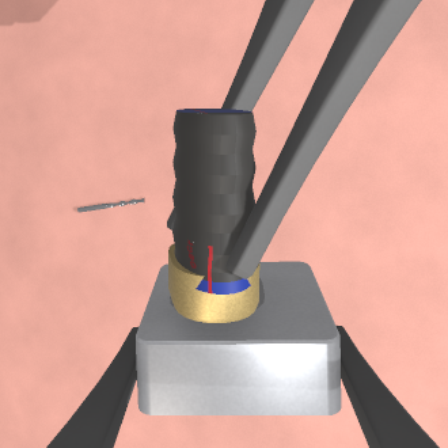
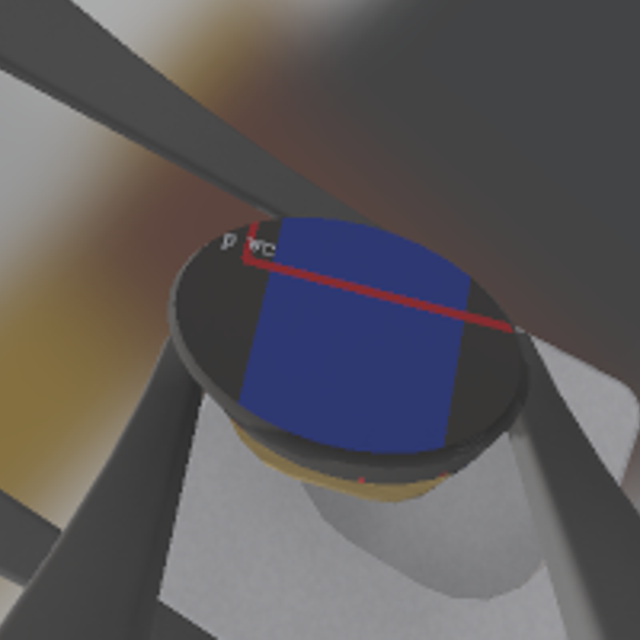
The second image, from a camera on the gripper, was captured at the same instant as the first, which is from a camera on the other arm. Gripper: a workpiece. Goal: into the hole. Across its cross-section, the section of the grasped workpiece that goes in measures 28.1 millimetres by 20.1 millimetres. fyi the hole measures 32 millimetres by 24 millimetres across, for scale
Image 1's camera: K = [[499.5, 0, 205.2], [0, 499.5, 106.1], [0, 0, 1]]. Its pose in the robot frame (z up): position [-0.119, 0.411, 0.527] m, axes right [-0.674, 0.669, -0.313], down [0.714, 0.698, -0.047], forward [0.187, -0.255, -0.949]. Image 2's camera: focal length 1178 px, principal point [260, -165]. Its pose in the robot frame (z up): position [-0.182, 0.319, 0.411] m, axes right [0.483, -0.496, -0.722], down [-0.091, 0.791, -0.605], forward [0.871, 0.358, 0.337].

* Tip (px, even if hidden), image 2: [349, 393]
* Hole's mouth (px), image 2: [429, 454]

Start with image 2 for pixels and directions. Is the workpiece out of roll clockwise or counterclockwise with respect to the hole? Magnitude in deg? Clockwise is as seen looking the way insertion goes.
Counterclockwise, 13.7 degrees

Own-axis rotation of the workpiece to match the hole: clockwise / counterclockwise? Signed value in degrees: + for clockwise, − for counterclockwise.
13.7

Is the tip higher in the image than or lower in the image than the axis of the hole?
Higher

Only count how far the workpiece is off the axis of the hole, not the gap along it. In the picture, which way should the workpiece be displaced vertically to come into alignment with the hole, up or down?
Down

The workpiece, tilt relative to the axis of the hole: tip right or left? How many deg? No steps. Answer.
Right, 0.2 degrees
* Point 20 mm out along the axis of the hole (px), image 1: [215, 214]

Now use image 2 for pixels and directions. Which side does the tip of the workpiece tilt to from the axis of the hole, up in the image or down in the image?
Up

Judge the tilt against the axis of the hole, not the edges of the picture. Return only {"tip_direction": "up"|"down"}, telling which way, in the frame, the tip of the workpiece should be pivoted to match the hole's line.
{"tip_direction": "down"}
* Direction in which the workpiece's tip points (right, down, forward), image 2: [0.07, 0.52, 0.85]
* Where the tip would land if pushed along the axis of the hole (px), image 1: [212, 308]
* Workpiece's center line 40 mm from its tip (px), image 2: [344, 338]

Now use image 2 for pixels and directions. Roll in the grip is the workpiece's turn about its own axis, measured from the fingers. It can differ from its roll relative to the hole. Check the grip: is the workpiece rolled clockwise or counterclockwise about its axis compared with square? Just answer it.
Clockwise
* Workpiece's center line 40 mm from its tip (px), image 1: [213, 130]
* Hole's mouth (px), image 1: [217, 289]
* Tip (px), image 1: [211, 297]
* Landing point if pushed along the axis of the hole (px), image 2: [349, 397]

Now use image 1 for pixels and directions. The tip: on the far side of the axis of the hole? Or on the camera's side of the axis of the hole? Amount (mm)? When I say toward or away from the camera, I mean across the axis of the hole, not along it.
Camera's side, 10.6 mm

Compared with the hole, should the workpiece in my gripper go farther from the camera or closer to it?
It should go farther from the camera.
